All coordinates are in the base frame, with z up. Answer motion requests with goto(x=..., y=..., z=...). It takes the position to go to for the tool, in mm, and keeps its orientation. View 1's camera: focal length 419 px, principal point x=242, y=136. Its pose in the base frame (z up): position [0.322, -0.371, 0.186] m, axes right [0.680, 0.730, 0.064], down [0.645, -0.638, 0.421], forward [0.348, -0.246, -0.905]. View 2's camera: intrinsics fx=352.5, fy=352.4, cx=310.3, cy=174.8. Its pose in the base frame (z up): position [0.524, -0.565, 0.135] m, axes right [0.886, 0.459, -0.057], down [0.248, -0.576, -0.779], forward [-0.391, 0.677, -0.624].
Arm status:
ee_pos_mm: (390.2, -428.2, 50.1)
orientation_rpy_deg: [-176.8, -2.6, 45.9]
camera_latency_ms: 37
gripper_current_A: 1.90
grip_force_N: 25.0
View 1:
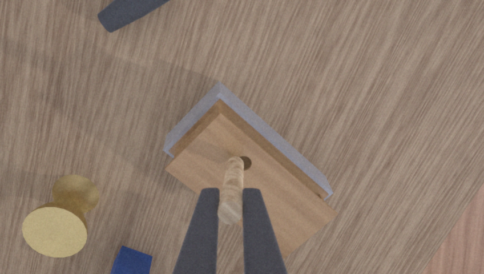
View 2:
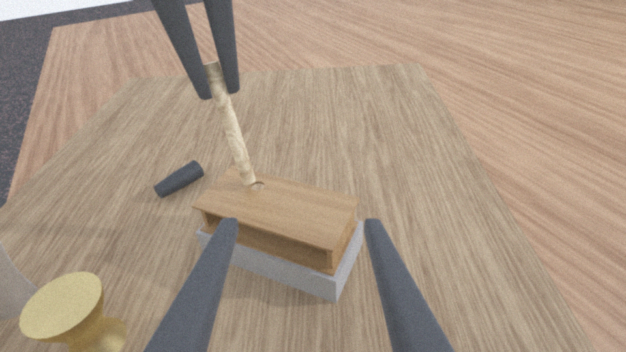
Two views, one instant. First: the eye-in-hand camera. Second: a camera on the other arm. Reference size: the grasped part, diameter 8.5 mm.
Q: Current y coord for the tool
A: -428.2 mm

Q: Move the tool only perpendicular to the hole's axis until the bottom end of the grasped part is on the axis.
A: goto(x=394.3, y=-426.1, z=50.1)
